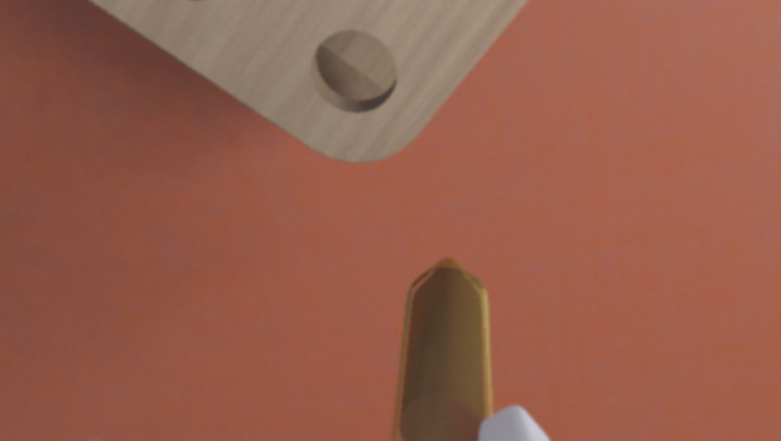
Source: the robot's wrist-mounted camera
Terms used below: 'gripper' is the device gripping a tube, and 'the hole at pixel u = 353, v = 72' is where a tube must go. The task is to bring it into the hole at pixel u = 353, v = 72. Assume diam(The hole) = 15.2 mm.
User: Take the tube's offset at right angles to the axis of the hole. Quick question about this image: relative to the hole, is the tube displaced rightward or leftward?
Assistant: It's displaced rightward.
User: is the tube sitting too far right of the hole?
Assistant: yes
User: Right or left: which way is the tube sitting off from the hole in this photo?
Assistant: right
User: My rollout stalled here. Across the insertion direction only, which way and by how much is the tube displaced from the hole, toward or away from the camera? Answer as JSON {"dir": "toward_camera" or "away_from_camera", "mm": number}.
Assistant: {"dir": "away_from_camera", "mm": 30.8}
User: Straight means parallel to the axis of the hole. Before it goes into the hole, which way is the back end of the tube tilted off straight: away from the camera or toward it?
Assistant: The back end is tilted 2° toward the camera.
